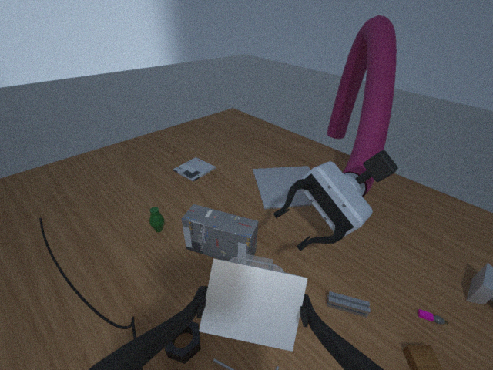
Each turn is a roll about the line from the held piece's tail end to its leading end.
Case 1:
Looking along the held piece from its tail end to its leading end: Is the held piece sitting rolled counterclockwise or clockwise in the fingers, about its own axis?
Clockwise

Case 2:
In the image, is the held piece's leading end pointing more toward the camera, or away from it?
Away

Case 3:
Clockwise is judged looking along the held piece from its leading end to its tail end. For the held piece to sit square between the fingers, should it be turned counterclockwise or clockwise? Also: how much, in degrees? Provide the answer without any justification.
7° clockwise
